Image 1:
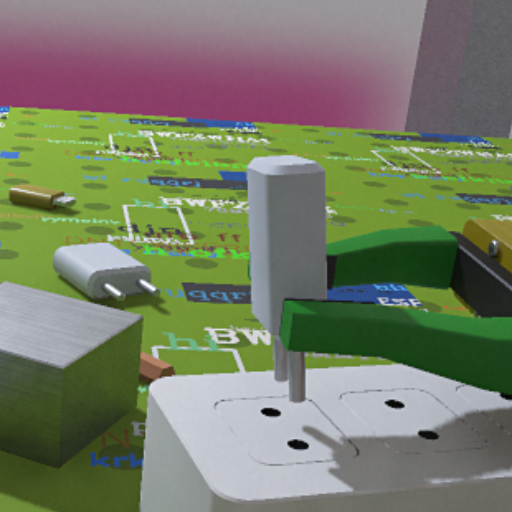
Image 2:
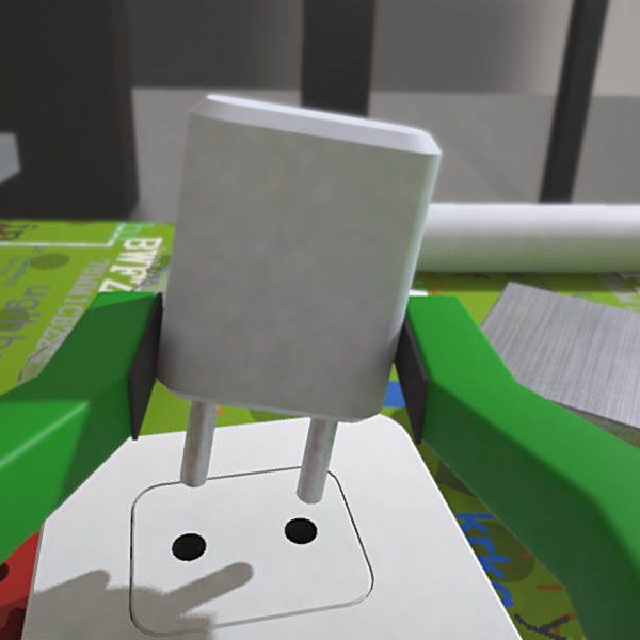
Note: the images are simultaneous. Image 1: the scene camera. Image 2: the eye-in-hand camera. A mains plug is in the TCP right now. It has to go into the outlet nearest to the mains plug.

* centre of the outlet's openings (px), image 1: (284, 428)
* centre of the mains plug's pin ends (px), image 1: (289, 390)
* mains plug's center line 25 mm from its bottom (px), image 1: (287, 299)
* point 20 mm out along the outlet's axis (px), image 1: (293, 361)
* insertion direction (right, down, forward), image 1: [-0.08, 0.91, 0.40]
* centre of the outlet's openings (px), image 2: (245, 538)
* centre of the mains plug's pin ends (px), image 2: (250, 489)
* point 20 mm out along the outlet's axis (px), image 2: (244, 443)
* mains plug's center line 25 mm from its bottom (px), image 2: (276, 349)
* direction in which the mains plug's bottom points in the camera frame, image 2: [-0.16, 0.95, 0.26]
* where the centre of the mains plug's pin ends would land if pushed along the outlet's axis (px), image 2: (251, 539)
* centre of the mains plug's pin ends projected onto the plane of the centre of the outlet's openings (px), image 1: (284, 426)

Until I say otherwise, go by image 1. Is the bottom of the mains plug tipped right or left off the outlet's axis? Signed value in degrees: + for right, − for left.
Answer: 9

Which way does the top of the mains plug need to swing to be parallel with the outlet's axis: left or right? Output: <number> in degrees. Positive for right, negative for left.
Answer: 9

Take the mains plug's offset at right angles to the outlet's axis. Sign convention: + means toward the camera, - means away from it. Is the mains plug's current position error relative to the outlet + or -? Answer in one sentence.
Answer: The error is -.

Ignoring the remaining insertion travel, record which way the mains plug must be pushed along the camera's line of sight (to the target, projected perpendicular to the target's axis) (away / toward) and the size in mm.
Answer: Toward, 1.0 mm

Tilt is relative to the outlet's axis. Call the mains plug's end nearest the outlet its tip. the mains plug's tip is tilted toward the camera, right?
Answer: yes

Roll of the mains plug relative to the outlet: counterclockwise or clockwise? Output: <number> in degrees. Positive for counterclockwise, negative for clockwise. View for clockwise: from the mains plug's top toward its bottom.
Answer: -11

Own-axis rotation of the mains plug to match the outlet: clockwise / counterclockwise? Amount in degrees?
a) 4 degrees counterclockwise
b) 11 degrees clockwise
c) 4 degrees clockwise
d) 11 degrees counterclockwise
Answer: d

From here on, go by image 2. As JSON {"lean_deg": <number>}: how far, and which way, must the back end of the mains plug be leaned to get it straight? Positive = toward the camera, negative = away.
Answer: {"lean_deg": 7}

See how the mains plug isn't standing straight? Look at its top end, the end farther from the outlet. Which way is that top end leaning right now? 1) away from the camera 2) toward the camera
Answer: 1

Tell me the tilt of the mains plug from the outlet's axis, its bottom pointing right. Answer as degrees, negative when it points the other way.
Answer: -9

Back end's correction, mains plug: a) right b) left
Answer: b
